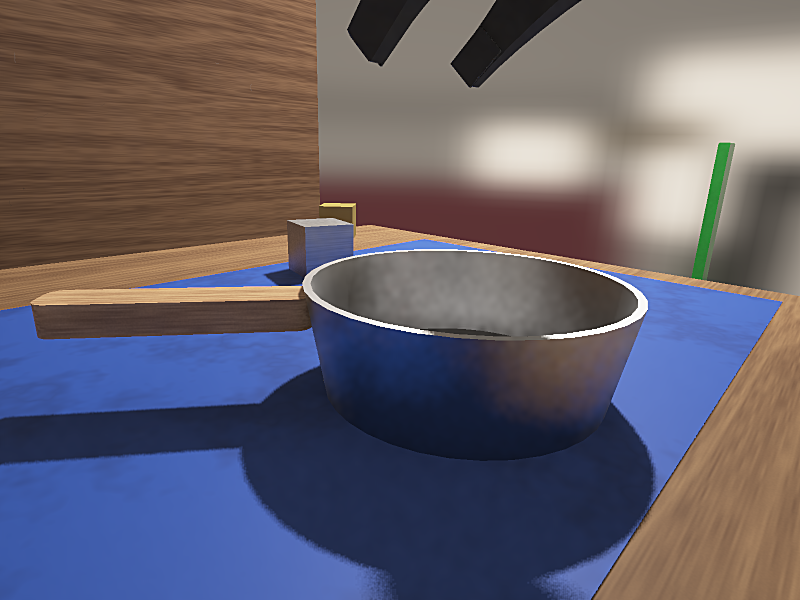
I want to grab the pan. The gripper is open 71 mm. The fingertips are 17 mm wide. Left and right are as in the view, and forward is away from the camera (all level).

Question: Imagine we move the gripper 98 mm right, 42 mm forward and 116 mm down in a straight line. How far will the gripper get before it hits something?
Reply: About 147 mm
